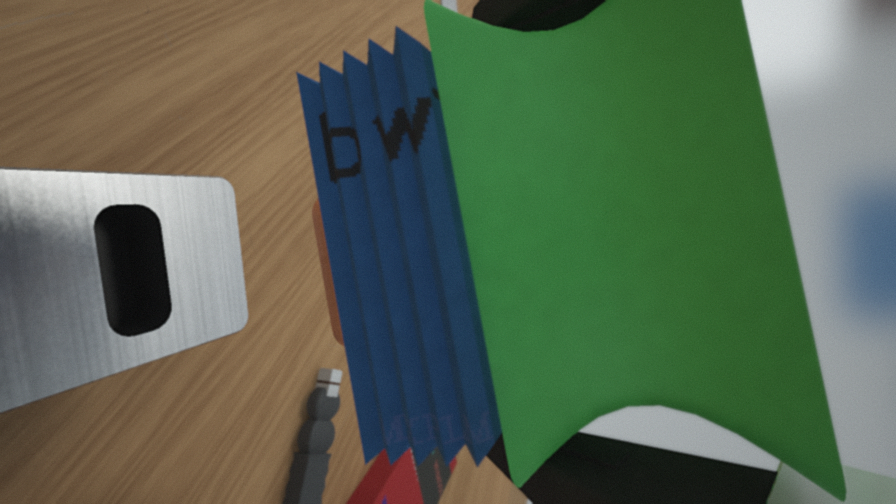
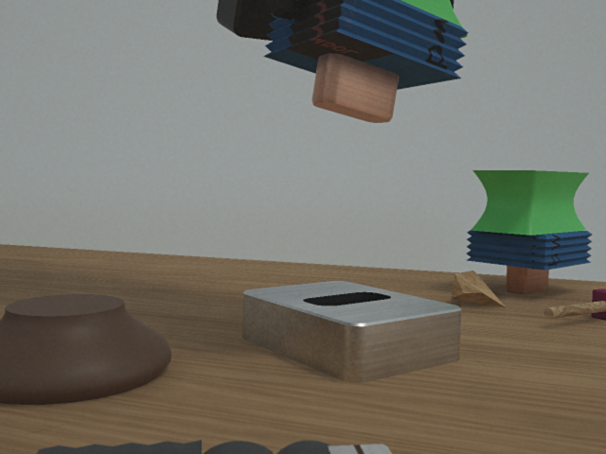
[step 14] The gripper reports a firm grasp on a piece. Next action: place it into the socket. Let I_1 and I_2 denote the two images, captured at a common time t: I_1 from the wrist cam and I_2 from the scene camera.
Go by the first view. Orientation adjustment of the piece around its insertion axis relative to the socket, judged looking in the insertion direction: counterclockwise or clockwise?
counterclockwise
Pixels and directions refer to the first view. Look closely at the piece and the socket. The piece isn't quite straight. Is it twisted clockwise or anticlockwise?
clockwise
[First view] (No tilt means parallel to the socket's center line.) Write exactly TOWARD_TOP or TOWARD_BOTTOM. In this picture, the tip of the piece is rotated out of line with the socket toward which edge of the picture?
TOWARD_BOTTOM
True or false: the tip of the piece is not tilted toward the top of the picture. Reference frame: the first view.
True
